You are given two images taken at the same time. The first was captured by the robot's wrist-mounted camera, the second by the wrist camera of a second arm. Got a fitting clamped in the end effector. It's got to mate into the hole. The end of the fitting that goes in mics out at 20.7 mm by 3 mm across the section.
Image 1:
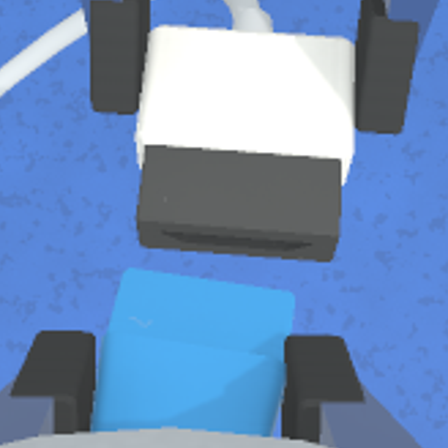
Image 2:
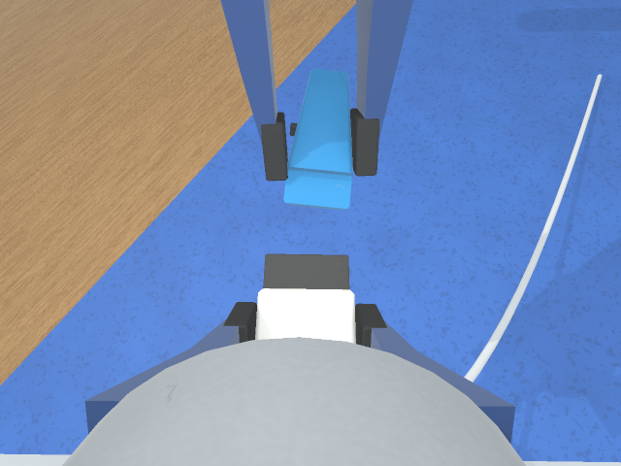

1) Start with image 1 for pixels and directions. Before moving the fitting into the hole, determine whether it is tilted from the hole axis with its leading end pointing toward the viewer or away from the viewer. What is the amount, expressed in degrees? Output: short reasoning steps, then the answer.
If it were straight, the fitting would be seen about 69° from end-on
It's seen about 58° from end-on
Its back end leans 69 - 58 = 11° toward the viewer, so its leading end points away from the viewer
=> away, 11°
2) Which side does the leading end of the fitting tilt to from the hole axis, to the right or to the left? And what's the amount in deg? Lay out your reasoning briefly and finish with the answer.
Leading end at [209, 286]
10 mm back along its center line: [194, 359]
If it were straight, that would be at [202, 367]
The difference has a component of 7.8 px to the left
At about 8.77 px/mm, that's 7.8 / 8.77 = 0.9 mm
Its back end leans asin(0.9 / 10) = 5° that way, so its leading end points to the right
=> right, 5°
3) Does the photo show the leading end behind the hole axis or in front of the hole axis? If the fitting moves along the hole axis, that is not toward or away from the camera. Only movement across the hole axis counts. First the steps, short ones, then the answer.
Image 1: leading end at [209, 286], hole at [236, 242]
Image 2: leading end at [316, 206], hole at [307, 258]
Let g be the gap along the axis, d the offset away from image 1's camera, and s the offset to the right in image 1
s ≈ -3.0 mm
In image 1 it looks 5.5 mm out along the axis: 0.92 g + 0.4 d = 5.5
In image 2 it looks 16.2 mm out along the axis: 0.96 g - 0.27 d - 0.01 s = 16.2
Solving: g = 12.6 mm, d = -15.2 mm
=> in front
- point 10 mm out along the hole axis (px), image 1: [230, 310]
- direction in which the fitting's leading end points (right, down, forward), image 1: [0.18, -0.76, 0.63]
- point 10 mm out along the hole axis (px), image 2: [307, 230]
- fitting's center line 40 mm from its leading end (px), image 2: [327, 89]
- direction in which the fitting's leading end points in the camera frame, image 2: [-0.10, 0.98, -0.14]
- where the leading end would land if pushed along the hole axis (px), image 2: [315, 244]
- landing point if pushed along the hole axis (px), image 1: [217, 192]
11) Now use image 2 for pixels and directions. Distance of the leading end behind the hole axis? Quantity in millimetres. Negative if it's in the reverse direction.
-15.0
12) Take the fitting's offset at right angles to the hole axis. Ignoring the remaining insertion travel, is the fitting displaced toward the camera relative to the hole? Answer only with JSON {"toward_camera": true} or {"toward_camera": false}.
{"toward_camera": true}
